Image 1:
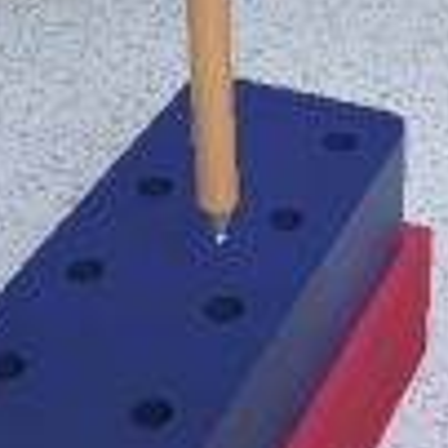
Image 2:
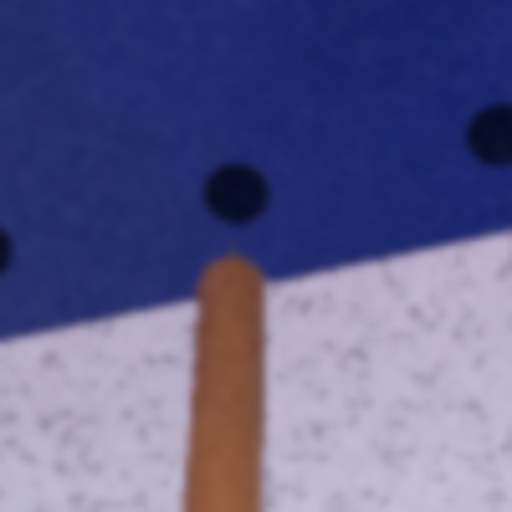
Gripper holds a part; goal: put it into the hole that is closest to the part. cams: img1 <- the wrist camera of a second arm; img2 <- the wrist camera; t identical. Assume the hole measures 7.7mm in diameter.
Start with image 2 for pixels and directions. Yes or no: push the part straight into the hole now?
Yes. It's lined up and straight, so slide it straight in.
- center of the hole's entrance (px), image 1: (224, 309)
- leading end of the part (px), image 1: (220, 242)
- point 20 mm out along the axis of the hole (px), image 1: (219, 226)
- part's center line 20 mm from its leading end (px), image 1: (215, 153)
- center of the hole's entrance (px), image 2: (236, 193)
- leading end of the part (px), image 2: (234, 252)
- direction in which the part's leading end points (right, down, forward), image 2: [0.03, -0.44, 0.90]
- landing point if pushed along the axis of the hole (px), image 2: (237, 193)
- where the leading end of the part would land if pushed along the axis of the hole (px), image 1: (224, 308)
